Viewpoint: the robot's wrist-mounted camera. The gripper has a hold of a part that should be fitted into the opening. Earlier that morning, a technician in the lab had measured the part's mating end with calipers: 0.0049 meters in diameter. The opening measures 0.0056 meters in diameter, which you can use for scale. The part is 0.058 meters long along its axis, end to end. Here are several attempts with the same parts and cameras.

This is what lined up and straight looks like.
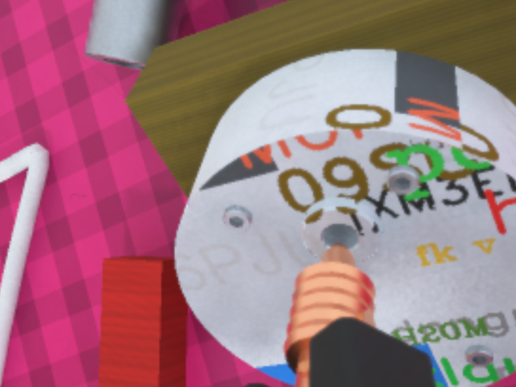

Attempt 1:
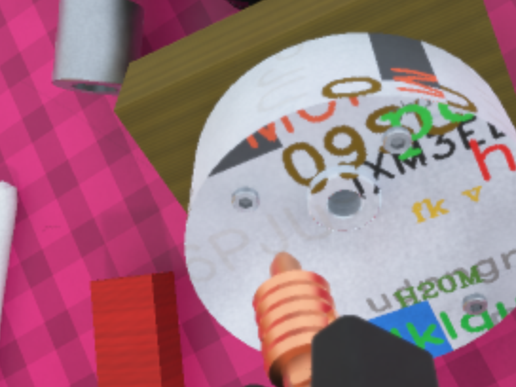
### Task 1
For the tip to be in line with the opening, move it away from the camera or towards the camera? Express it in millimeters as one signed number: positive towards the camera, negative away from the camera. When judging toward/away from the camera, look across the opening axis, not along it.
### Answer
0.0
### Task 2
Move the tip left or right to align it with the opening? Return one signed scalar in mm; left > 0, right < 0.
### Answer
-10.5
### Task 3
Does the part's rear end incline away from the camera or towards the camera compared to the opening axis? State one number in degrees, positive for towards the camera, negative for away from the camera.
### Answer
-3.6
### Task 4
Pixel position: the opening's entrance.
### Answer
[344, 204]
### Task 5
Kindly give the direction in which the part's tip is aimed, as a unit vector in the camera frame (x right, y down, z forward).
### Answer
[-0.14, -0.58, 0.80]

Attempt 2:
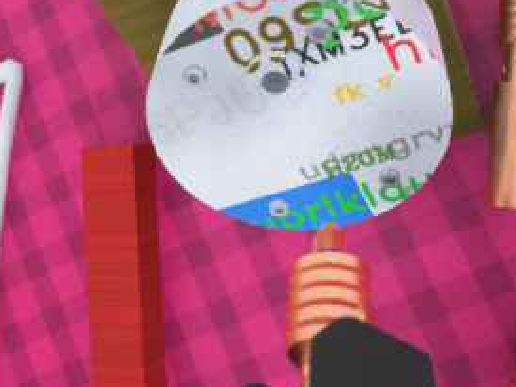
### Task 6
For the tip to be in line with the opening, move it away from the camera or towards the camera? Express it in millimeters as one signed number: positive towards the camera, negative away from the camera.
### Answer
-5.6
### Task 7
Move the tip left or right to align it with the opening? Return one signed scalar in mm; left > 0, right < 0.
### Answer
10.3
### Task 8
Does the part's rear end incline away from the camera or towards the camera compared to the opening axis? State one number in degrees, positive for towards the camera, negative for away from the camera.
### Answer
-5.2
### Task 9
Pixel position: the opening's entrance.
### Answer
[275, 83]
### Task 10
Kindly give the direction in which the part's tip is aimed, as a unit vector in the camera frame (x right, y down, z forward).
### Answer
[0.08, -0.72, 0.69]

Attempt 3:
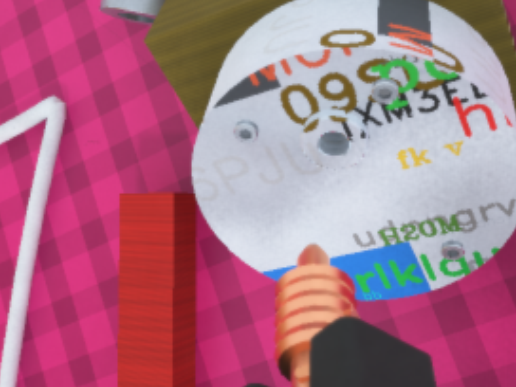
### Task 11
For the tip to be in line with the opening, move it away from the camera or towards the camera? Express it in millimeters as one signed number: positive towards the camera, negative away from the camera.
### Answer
-0.9
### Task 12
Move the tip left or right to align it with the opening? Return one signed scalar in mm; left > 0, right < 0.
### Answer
-1.5
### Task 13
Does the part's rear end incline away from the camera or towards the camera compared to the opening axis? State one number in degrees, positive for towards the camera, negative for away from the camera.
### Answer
0.7
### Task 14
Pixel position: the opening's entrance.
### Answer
[333, 144]
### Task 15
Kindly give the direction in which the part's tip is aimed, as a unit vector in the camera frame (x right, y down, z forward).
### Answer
[0.03, -0.61, 0.79]

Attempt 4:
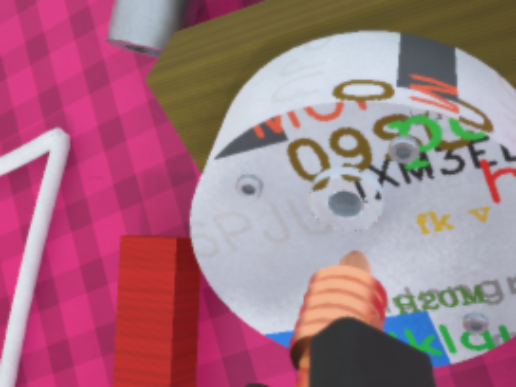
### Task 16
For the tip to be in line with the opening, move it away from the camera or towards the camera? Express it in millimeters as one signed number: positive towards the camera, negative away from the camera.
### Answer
-0.2
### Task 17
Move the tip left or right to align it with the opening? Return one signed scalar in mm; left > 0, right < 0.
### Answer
2.8
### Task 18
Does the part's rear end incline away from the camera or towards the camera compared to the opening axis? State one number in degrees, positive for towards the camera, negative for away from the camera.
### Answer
2.2
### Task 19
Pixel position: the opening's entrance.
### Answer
[345, 205]
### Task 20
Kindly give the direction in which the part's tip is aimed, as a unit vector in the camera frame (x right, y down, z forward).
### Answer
[0.28, -0.54, 0.80]

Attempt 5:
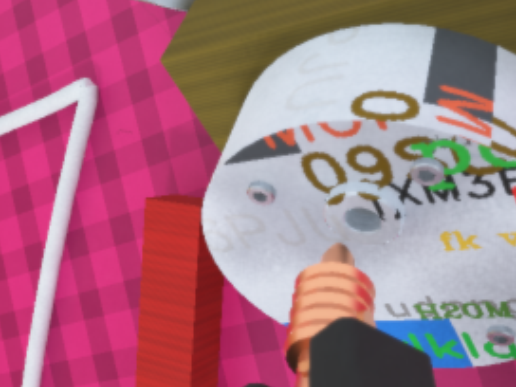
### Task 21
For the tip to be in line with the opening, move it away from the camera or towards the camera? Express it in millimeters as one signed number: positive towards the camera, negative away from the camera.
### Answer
2.1
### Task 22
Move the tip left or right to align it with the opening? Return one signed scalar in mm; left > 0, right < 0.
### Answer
-2.4
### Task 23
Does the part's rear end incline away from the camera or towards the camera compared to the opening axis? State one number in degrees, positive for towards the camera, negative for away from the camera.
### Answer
8.7
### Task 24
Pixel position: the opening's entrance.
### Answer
[362, 221]
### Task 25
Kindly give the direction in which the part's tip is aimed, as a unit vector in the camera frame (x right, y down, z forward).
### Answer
[0.17, -0.59, 0.79]

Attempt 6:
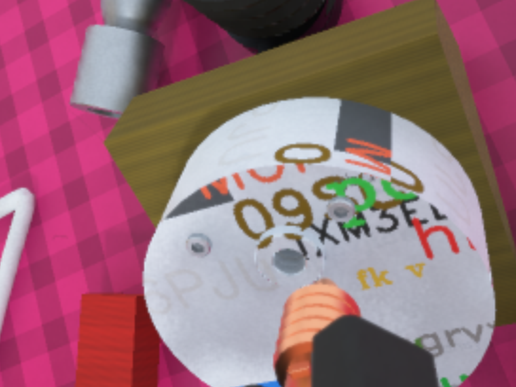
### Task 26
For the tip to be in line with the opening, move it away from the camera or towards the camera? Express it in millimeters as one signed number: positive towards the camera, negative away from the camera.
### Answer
-5.4
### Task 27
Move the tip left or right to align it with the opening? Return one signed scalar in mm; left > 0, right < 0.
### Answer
6.5
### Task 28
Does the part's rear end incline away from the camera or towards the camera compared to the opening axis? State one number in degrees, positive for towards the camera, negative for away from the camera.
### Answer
8.5
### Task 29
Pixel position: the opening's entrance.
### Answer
[288, 262]
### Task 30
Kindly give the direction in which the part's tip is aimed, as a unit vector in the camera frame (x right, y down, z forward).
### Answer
[0.16, -0.39, 0.91]

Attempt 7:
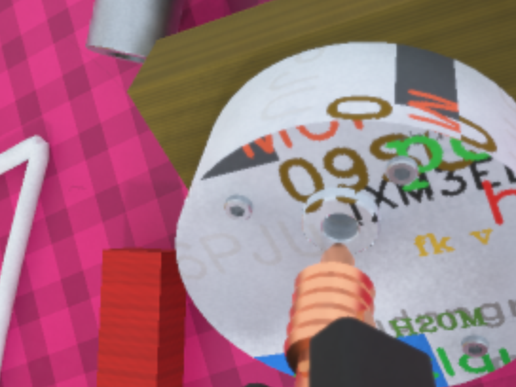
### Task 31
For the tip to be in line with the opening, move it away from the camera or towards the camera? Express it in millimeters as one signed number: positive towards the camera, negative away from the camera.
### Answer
0.1
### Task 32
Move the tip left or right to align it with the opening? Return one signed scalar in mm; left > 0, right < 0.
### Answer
0.2
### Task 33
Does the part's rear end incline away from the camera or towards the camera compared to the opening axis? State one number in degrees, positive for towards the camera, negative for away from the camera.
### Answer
-0.1
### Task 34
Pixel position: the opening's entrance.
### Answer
[340, 227]
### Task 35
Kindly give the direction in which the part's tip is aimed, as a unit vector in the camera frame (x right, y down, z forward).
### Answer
[0.17, -0.60, 0.79]
